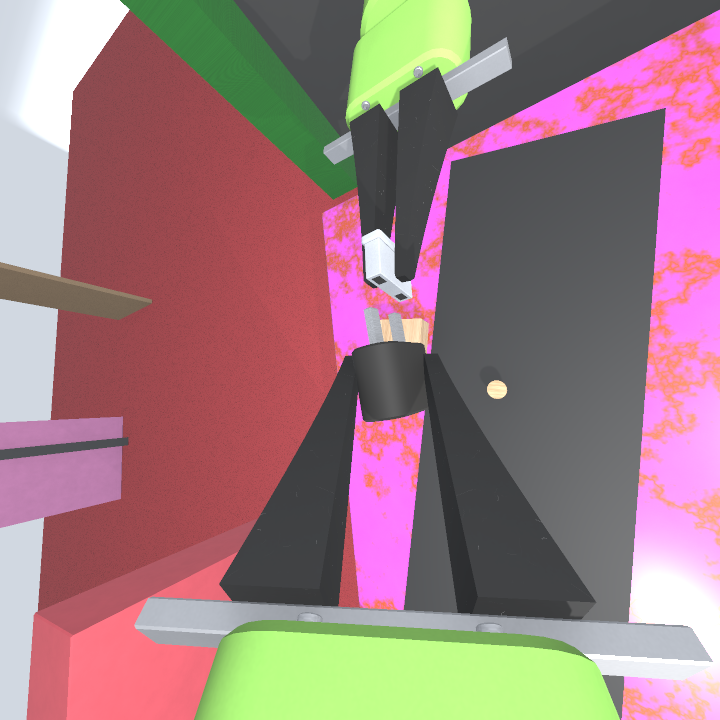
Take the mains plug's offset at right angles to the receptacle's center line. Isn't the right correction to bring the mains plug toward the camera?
No
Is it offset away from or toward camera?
Toward
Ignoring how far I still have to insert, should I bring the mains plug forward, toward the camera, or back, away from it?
I should bring it back.
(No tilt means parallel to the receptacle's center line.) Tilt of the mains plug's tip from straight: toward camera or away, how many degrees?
Toward, 10.7°
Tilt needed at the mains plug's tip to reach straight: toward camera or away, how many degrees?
Away, 10.7°
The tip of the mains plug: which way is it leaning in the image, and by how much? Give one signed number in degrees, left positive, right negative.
6.6°
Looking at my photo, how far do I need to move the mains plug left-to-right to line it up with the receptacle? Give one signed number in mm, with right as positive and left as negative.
+4.5 mm
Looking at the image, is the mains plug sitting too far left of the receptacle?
Yes
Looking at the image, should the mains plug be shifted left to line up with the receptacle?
No
